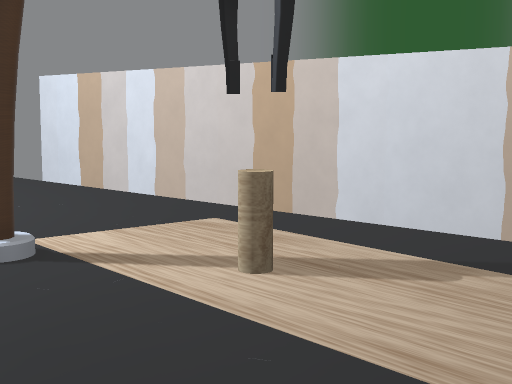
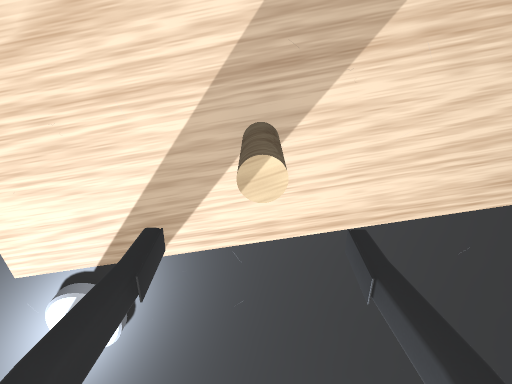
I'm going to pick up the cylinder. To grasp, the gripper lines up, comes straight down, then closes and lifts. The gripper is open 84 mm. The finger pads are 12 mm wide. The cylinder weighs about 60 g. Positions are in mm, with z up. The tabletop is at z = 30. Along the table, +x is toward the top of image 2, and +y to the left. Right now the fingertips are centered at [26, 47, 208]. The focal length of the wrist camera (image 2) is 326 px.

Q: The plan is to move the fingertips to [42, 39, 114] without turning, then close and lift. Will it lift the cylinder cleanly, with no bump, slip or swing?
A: No.
